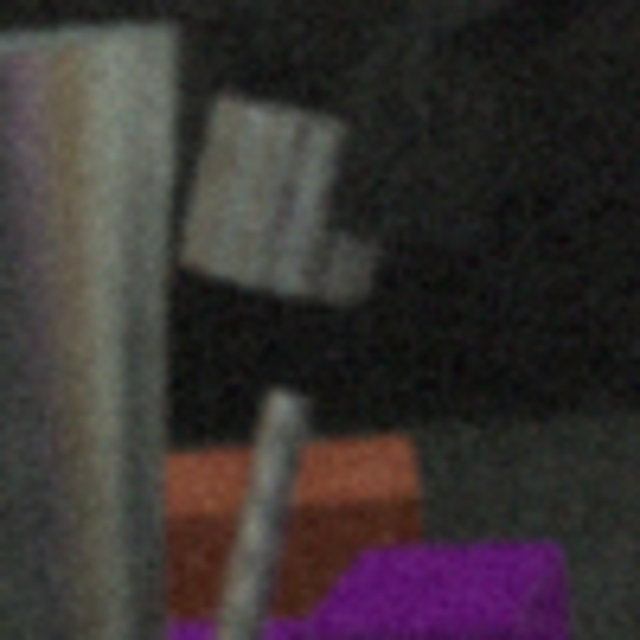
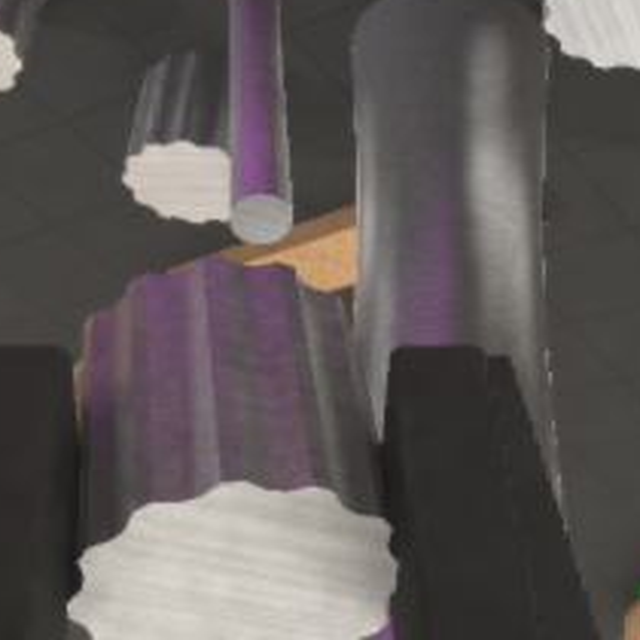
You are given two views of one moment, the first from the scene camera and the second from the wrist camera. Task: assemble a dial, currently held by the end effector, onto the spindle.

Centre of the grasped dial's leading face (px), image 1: [271, 279]
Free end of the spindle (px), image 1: [291, 396]
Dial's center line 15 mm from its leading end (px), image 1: [298, 166]
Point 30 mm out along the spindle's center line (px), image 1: [340, 169]
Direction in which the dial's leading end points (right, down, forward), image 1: [-0.23, 0.97, 0.10]
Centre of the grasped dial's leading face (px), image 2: [217, 360]
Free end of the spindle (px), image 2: [260, 219]
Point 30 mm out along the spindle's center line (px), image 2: [269, 480]
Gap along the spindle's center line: 0.0143 m
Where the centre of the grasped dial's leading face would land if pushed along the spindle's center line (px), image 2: [218, 250]
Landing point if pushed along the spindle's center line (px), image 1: [248, 387]
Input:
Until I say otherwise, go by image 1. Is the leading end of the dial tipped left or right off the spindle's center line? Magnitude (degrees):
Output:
1° left
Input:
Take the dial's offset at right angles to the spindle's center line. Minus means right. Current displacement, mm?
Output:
5.6 mm
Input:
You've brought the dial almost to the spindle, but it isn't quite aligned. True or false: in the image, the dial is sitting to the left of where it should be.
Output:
True
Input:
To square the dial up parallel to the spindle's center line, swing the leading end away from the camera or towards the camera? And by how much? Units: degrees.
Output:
6° towards
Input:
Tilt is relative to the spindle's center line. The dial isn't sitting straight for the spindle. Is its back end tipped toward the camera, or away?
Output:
Toward
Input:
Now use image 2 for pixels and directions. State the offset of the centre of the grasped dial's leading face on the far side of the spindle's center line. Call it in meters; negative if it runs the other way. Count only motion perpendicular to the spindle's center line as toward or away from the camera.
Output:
0.0037
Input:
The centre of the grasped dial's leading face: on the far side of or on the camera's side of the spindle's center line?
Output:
Far side
